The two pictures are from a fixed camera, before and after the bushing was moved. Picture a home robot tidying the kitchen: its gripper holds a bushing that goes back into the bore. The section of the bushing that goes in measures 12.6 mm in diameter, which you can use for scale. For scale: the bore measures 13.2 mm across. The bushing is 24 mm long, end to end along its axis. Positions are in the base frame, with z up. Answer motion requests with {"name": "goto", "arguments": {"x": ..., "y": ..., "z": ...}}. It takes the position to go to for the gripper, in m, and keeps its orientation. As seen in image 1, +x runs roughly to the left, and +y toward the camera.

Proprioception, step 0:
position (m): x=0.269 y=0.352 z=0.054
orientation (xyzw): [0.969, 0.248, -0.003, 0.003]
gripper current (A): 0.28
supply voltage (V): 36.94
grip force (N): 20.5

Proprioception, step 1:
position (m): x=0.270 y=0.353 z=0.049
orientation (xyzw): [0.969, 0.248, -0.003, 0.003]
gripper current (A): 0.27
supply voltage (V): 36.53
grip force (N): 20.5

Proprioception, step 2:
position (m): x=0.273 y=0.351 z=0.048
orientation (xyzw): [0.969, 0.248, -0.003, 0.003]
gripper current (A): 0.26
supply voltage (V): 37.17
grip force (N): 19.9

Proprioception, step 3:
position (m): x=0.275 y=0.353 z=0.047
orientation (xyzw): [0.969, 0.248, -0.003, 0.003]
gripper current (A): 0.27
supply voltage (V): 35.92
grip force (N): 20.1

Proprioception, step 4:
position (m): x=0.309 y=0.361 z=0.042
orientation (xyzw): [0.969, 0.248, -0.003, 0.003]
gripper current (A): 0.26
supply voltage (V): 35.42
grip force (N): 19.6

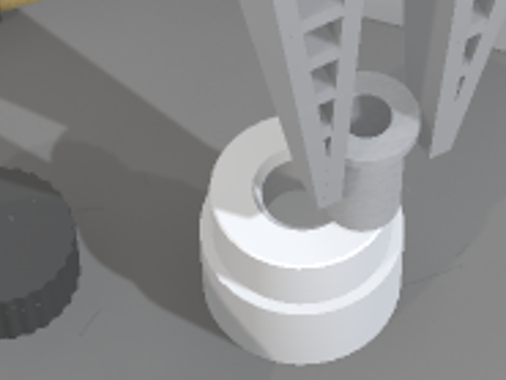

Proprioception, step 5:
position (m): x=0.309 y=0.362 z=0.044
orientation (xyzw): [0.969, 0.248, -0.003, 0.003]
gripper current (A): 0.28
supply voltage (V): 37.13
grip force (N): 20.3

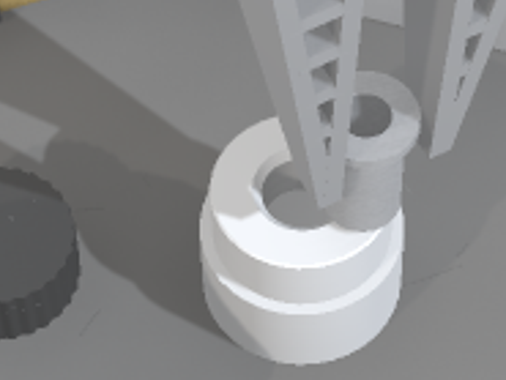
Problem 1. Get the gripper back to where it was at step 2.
{"name": "goto", "arguments": {"x": 0.273, "y": 0.351, "z": 0.048}}
